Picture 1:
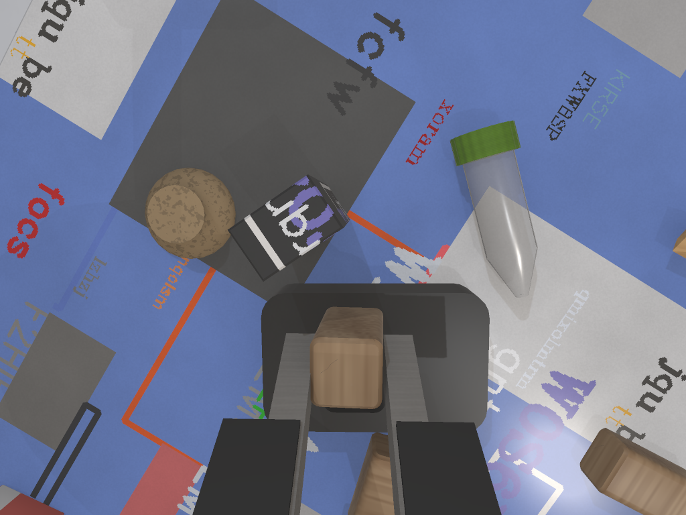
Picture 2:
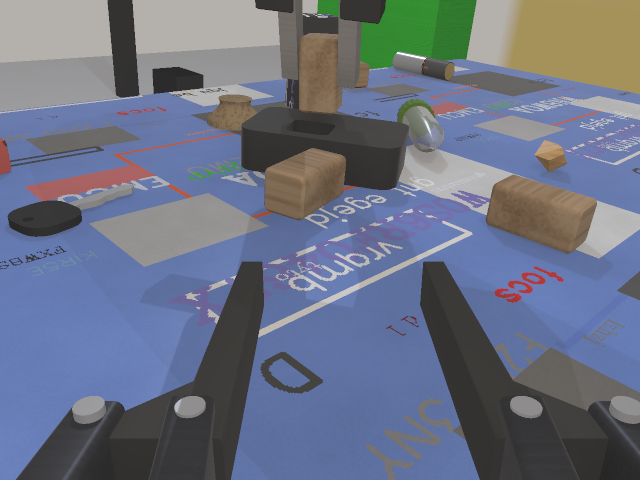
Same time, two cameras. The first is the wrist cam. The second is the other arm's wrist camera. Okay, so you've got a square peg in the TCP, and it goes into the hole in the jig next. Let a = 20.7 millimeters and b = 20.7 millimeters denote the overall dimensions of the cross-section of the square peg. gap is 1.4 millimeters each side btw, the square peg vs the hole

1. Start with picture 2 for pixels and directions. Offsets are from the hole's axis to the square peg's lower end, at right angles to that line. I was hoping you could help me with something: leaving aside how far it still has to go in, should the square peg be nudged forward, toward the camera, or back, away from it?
forward
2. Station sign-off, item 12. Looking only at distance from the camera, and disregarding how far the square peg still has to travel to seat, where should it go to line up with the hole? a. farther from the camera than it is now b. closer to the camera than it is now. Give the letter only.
b
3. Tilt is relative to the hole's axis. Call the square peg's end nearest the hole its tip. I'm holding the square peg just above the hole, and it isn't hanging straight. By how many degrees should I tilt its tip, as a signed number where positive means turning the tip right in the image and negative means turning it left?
-3°
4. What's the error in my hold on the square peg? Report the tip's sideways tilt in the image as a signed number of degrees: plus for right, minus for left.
3°
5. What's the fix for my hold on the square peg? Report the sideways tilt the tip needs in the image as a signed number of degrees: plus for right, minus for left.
-3°
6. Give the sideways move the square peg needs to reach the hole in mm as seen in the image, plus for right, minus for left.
-4.7 mm
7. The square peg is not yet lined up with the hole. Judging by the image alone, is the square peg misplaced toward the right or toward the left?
Toward the right
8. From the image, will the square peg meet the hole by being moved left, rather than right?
Yes
